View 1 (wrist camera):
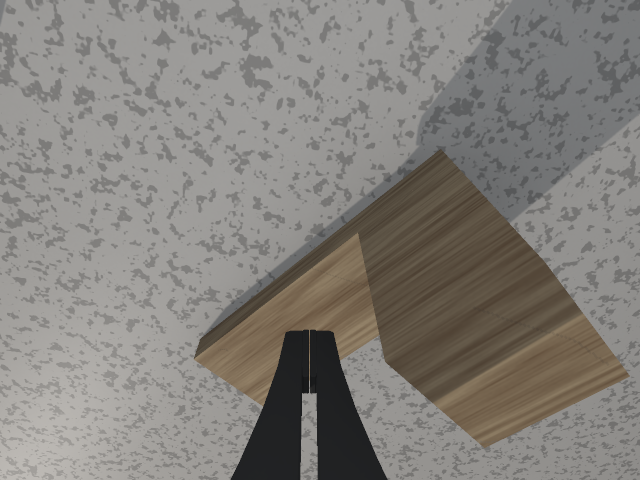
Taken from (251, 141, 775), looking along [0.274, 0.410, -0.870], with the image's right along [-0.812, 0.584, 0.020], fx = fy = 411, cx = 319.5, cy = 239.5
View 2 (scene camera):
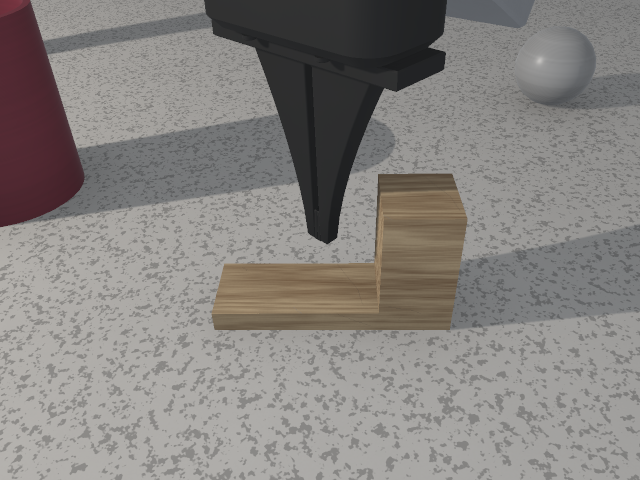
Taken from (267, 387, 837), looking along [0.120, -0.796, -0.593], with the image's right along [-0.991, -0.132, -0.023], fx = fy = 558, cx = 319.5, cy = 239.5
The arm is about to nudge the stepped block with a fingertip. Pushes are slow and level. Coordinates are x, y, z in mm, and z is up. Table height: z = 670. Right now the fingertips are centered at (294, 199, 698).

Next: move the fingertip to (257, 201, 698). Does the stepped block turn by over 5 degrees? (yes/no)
yes

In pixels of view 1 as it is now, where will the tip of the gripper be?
(446, 271)

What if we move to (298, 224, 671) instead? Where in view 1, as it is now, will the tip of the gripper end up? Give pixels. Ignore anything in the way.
(345, 330)

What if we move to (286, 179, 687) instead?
(287, 244)

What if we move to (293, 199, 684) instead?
(311, 301)
